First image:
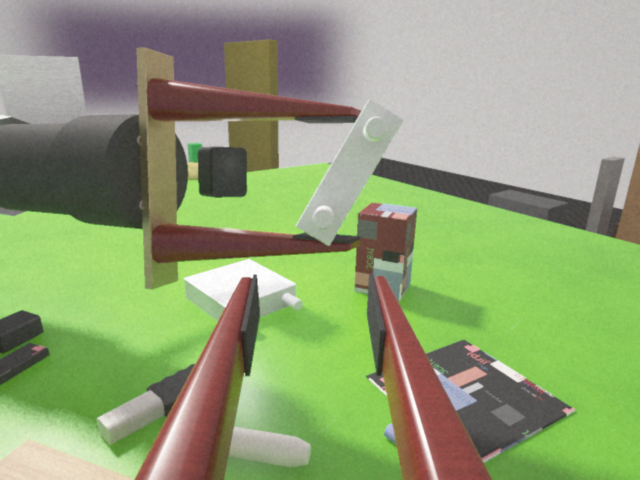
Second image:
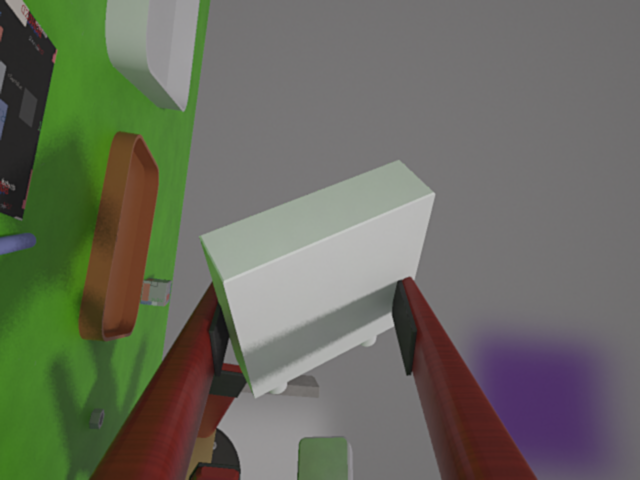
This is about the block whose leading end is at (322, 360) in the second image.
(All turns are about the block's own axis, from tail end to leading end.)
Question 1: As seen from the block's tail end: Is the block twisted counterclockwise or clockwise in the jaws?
counterclockwise

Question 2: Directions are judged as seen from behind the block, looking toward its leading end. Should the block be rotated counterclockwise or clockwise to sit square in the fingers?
clockwise

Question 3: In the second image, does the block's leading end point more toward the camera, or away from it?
away

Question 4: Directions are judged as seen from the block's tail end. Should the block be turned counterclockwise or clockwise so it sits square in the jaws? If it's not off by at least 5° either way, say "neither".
clockwise
